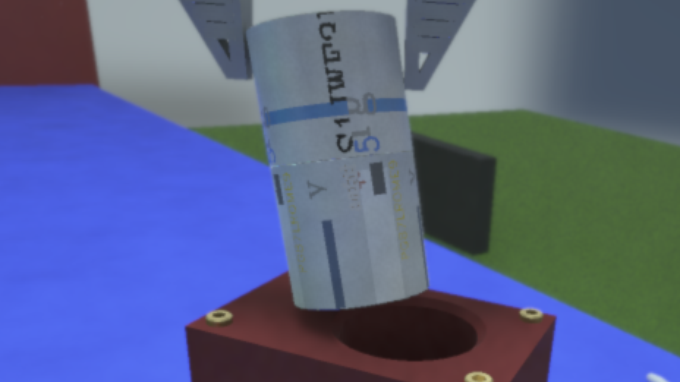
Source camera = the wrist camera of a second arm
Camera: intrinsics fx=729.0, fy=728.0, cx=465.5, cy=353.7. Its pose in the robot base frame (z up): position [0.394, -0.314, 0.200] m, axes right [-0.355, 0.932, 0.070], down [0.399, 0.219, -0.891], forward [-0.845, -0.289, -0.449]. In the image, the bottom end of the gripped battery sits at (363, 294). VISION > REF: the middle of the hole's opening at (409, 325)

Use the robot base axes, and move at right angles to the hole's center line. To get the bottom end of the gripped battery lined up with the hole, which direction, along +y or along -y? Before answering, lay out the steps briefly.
Move right ≈ 11.4 mm, along [-0.44, 0.90, 0.00]
Move farther from the camera ≈ -5.1 mm, along [-0.90, -0.44, 0.00]
y: 11.4 × 0.9 + -5.1 × -0.44 = 12.5 mm
=> +y

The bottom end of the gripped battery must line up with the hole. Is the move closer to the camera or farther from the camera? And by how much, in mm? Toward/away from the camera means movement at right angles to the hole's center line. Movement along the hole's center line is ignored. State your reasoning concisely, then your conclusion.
Tip at (363, 294), hole at (409, 325)
Gap along the axis ≈ 5.6 mm
Pushed straight in, it lands at (363, 315)
Its miss has a component of 8.7 px farther from the camera
Scale that way ≈ 1.68 px/mm
Offset = 8.7 / 1.68 = 5.2 mm
=> Closer, 5.2 mm

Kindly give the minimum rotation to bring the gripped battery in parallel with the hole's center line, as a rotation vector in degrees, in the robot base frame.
[-14, 7, 0]

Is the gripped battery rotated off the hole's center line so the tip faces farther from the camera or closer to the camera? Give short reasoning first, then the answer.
If it were straight, the gripped battery would be seen about 68° from end-on
It's seen about 80° from end-on
Its rear end leans 80 - 68 = 12° farther from the camera, so its tip points closer to the camera
=> Closer

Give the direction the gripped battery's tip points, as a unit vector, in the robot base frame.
[0.11, 0.24, -0.97]

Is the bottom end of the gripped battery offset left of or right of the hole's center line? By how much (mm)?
Left, 11.4 mm

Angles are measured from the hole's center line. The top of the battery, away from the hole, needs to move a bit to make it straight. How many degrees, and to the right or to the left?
9° to the right

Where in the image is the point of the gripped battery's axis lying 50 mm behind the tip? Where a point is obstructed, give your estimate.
(329, 78)

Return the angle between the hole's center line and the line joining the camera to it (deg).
65 degrees
